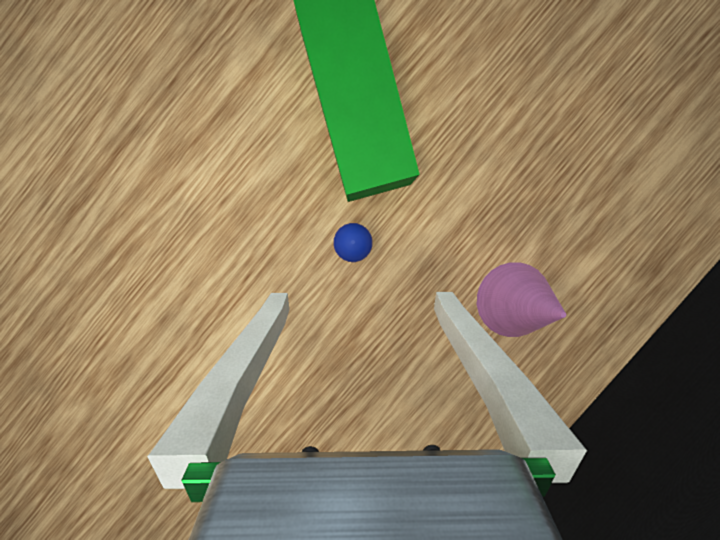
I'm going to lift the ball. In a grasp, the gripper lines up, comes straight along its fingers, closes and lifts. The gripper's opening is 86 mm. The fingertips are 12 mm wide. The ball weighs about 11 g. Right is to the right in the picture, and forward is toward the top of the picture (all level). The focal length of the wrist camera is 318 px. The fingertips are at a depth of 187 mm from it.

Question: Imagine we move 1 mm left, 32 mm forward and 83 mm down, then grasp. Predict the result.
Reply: It's held firmly, and lifts cleanly.

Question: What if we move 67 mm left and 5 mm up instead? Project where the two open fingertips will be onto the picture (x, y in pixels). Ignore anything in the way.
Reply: (167, 303) and (319, 302)

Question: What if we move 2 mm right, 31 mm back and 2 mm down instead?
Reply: (293, 352) and (436, 351)

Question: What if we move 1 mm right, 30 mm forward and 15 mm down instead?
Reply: (295, 250) and (431, 249)

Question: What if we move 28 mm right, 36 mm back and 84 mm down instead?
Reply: (341, 328) and (441, 327)

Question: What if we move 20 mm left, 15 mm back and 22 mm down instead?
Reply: (264, 318) and (395, 318)

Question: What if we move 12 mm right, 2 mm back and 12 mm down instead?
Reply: (312, 301) and (449, 301)

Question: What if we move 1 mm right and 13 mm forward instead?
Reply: (290, 279) and (437, 278)

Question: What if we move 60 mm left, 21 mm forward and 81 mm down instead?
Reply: (236, 262) and (339, 261)
